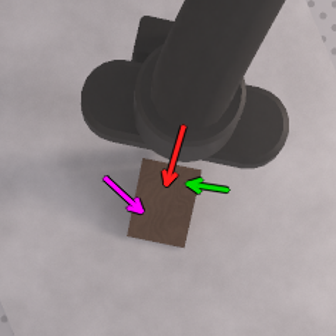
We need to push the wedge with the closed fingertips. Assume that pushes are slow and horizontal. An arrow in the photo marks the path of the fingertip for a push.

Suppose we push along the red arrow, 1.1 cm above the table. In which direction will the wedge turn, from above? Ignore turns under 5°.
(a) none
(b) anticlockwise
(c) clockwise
a
